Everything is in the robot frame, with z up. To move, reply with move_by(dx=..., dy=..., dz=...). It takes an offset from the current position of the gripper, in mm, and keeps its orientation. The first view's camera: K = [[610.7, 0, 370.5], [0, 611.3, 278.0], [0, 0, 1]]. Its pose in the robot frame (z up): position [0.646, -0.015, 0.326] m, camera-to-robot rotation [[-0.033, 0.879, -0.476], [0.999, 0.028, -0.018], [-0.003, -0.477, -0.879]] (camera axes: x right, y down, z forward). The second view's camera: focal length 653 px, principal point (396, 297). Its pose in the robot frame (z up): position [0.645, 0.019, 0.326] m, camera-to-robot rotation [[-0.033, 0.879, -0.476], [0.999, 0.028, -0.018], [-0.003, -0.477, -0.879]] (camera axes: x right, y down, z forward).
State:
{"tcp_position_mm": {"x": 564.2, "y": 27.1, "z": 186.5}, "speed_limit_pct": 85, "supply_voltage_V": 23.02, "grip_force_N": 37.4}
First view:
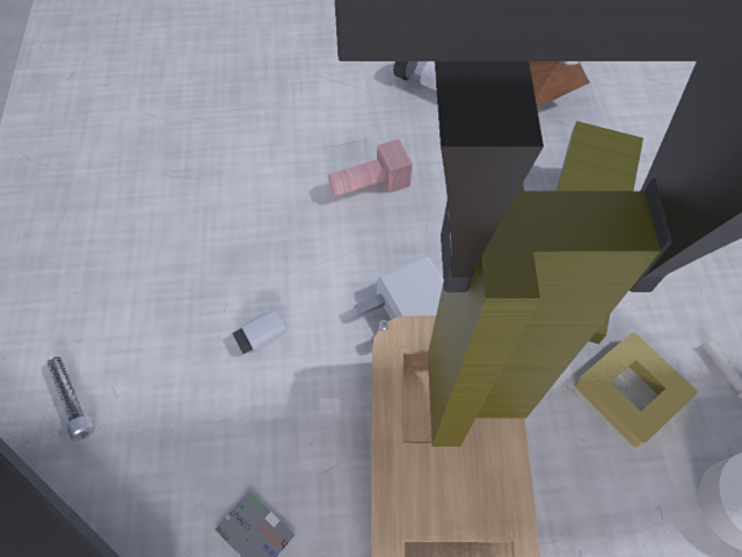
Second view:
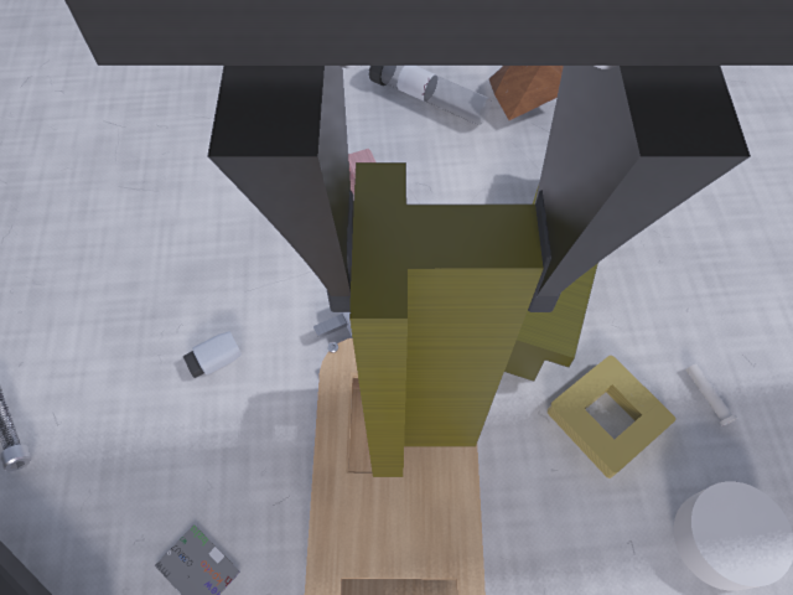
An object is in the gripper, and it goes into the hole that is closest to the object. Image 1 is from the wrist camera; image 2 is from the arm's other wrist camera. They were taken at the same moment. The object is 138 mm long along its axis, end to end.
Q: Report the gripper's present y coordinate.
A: 27.1 mm
